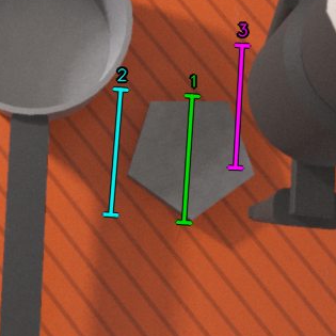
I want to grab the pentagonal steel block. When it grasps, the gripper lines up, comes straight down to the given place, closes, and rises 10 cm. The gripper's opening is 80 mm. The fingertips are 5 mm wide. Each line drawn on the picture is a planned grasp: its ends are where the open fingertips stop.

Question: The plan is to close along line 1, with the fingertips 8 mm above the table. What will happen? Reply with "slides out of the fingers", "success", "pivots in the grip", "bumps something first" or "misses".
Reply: success
